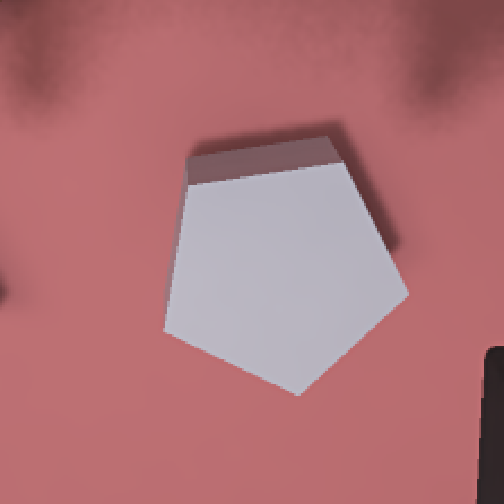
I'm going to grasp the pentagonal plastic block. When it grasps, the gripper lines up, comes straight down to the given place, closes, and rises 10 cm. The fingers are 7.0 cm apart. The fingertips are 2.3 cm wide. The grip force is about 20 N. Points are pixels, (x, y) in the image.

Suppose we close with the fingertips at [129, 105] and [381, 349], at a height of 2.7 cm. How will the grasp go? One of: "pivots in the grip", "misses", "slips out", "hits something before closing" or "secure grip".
misses
